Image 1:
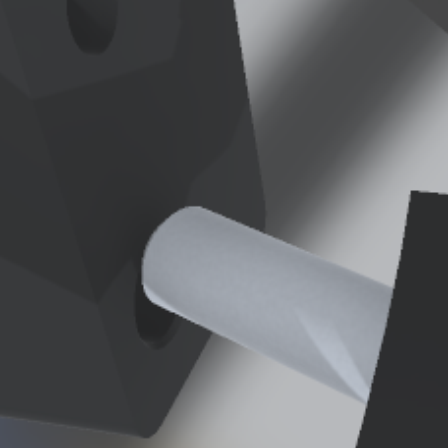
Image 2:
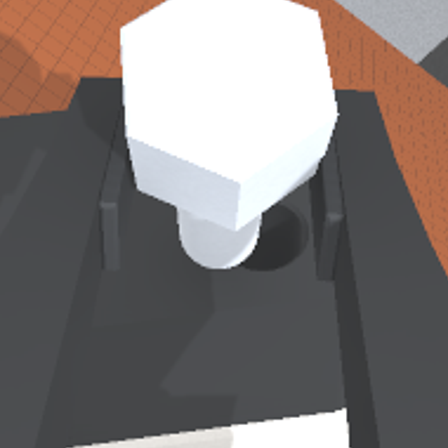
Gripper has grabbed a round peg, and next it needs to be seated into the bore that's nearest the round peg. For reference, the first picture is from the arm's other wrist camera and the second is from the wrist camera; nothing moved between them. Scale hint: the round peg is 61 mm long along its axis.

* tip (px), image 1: (171, 252)
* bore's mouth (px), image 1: (164, 288)
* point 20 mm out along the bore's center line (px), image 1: (305, 305)
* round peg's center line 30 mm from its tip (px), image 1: (363, 338)
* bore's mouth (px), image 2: (262, 231)
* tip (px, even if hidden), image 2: (218, 232)
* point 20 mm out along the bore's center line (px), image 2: (259, 157)
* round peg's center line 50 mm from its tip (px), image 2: (224, 111)
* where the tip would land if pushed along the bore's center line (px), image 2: (219, 243)
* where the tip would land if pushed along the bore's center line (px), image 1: (148, 249)

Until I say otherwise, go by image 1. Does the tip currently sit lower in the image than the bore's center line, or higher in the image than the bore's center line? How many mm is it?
higher, 4.9 mm

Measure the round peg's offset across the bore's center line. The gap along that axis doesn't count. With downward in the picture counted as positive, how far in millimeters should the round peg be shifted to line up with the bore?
+4.9 mm

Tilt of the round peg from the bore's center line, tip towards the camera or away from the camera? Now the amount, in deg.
away, 14°

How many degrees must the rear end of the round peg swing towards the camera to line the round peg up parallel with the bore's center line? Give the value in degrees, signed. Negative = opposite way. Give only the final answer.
-14

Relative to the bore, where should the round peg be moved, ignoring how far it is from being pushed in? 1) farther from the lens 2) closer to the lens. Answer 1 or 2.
1

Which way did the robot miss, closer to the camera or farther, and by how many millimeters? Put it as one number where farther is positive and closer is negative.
-6.2 mm

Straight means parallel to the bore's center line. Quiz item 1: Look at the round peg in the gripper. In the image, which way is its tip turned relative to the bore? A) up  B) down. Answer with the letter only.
A

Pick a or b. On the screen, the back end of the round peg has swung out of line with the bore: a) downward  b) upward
a
